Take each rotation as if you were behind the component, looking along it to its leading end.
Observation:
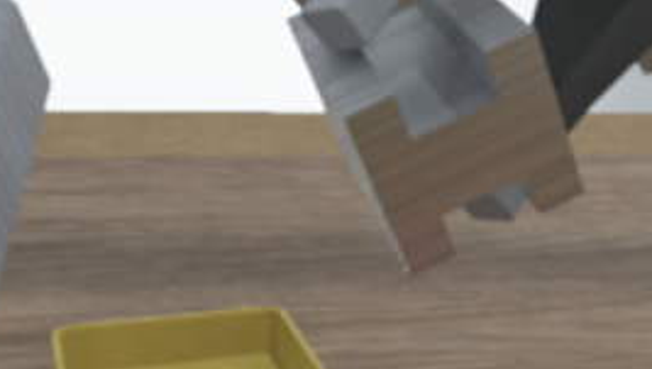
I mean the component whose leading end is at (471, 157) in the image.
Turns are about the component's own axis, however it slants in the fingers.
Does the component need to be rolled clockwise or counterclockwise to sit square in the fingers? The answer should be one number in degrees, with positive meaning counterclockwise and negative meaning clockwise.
-16
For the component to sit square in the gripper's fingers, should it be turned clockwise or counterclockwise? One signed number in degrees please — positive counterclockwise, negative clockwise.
-16
